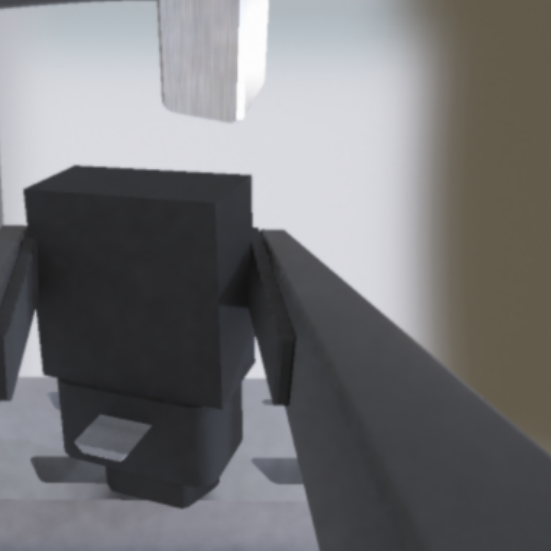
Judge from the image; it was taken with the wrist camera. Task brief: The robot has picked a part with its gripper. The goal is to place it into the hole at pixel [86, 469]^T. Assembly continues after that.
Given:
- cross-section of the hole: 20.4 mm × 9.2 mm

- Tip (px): (156, 485)
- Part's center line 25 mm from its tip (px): (147, 348)
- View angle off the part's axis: 54.4°

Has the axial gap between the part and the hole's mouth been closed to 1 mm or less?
Yes
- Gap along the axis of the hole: 0.0007 m
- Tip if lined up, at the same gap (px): (86, 465)
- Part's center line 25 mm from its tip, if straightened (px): (158, 342)
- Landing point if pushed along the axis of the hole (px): (156, 489)

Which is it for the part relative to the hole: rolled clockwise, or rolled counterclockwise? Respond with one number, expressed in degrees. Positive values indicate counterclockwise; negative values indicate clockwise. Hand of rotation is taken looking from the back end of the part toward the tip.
-26.4

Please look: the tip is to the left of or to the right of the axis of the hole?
Right

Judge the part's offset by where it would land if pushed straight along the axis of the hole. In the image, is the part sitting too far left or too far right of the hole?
Right

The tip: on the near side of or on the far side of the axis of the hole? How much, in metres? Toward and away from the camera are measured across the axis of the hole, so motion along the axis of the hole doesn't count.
0.0065 m to the near side

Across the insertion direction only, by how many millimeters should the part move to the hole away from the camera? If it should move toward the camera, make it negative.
+6.5 mm

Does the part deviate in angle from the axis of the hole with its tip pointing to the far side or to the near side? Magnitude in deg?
5.6° to the far side

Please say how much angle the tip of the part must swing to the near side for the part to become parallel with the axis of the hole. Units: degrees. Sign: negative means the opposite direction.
+5.6

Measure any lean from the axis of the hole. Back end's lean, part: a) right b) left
b

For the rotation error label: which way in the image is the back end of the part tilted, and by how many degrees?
Left, 4.0°
